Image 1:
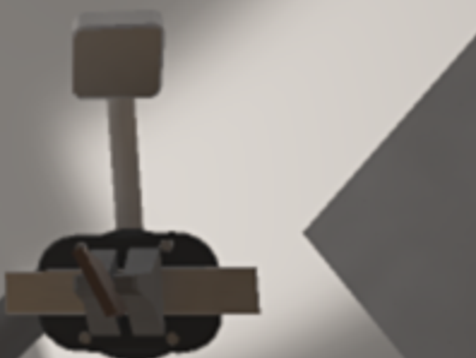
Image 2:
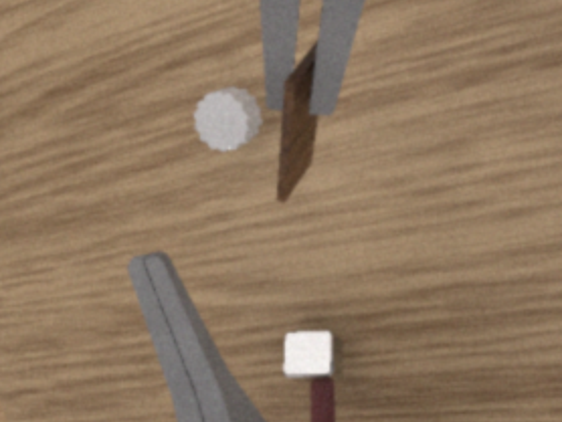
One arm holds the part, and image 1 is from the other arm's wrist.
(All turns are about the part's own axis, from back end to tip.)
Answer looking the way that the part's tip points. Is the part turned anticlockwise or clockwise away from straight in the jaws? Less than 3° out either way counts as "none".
clockwise
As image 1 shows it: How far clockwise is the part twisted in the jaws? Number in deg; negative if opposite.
-25.1
